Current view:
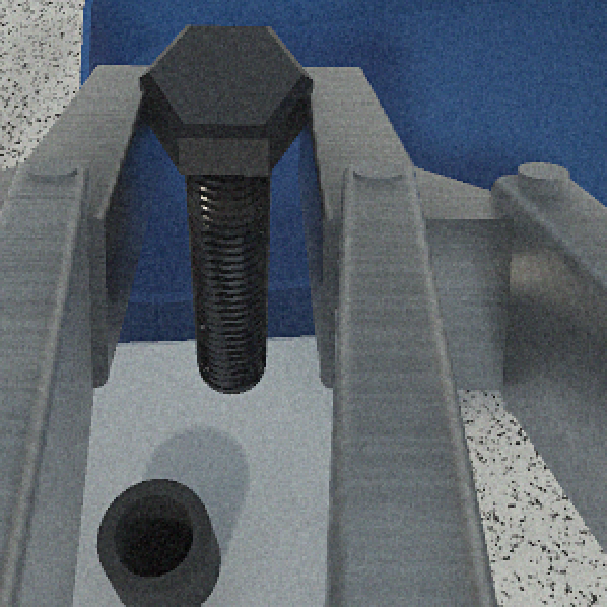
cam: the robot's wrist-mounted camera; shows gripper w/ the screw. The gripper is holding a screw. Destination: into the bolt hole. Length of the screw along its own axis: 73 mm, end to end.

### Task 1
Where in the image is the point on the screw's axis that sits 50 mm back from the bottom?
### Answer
(228, 187)
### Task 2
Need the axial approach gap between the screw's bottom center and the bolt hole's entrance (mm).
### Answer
12 mm
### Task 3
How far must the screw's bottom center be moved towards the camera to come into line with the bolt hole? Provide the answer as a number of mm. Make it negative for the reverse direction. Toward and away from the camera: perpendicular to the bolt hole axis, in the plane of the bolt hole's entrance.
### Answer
18
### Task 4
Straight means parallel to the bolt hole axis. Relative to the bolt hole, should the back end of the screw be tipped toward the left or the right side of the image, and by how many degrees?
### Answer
Toward the left side, 6 degrees
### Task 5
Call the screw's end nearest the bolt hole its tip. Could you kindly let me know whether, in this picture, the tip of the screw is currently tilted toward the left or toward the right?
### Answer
The tip is tilted toward the left.
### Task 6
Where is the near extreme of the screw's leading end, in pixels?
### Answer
(242, 393)
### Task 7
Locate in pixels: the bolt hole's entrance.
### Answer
(153, 535)
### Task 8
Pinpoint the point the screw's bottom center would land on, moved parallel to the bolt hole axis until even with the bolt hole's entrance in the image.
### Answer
(239, 396)
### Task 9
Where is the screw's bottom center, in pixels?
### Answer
(231, 363)
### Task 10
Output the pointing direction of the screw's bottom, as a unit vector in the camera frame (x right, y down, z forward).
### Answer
[-0.01, 0.68, 0.73]
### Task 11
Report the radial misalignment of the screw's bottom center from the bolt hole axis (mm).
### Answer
28 mm
